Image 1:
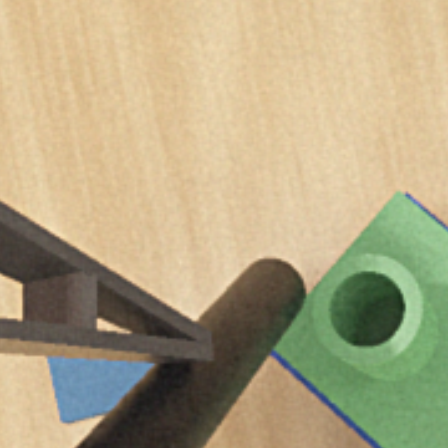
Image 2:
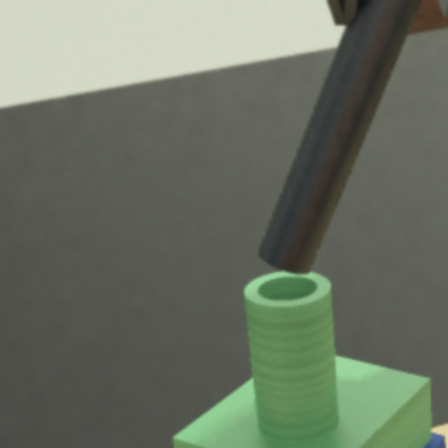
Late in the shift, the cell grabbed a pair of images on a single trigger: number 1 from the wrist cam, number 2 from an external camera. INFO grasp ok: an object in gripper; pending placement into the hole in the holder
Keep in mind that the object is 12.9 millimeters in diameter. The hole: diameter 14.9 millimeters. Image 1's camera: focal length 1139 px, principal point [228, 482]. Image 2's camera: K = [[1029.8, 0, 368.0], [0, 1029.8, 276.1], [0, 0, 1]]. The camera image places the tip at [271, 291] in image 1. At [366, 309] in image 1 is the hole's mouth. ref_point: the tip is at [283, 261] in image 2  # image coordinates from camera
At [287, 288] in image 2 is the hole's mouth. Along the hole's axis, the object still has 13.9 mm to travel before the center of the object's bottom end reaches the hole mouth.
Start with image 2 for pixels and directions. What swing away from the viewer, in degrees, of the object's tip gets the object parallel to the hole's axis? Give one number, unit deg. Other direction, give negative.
1

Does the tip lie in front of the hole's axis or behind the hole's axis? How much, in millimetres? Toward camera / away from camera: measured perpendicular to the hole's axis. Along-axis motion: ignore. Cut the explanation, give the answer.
In front, 15.9 mm

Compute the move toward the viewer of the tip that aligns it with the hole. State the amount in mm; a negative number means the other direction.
-15.9
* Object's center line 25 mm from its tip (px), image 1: [237, 333]
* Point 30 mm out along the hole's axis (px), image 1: [342, 284]
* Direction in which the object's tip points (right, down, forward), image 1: [0.26, -0.42, 0.87]
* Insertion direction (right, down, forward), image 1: [0.26, -0.01, 0.97]
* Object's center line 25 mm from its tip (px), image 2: [323, 162]
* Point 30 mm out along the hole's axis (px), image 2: [278, 172]
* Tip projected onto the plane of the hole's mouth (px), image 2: [288, 316]
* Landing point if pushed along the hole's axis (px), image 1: [287, 302]

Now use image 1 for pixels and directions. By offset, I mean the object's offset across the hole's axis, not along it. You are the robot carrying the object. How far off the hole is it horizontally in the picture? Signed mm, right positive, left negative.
-15.8 mm

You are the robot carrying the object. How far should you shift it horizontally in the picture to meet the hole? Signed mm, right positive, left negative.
+15.8 mm
